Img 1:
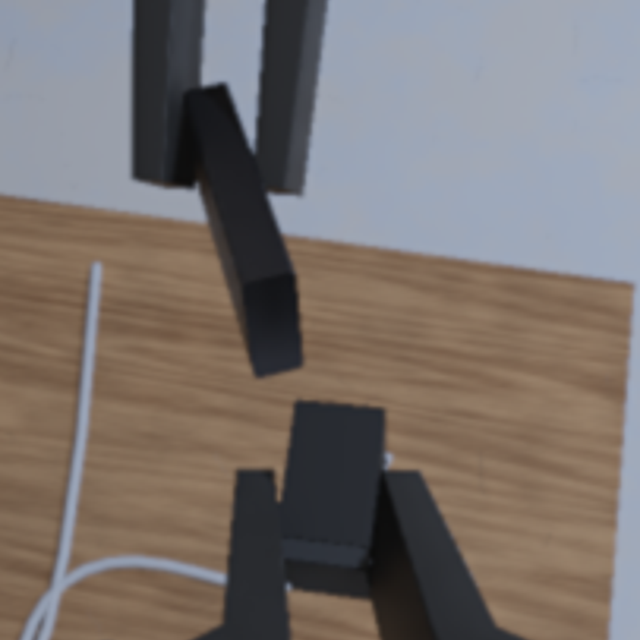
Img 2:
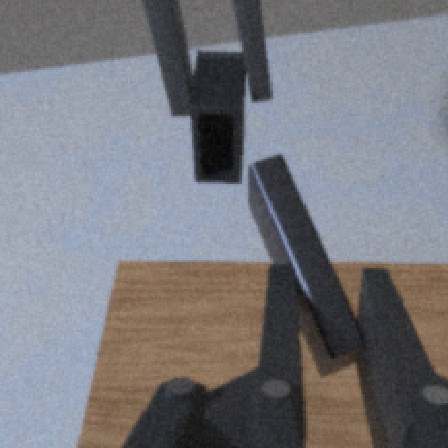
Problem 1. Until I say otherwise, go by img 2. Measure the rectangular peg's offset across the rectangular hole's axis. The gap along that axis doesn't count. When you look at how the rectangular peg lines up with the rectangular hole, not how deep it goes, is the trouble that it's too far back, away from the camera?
No
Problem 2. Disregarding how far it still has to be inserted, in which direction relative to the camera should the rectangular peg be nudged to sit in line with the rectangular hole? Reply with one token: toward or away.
away
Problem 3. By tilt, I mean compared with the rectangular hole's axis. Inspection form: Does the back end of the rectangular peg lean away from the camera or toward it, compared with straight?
The back end leans 16.2° away from the camera.
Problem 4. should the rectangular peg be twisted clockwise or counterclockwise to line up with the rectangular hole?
clockwise
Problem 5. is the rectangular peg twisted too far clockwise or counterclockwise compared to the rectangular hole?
counterclockwise
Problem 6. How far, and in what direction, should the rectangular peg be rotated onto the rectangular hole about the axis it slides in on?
3.1 degrees clockwise
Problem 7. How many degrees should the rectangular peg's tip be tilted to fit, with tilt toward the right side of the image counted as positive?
24.2°
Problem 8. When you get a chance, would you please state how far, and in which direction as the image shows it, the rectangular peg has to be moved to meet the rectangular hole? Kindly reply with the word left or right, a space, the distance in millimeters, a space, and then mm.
left 12.8 mm
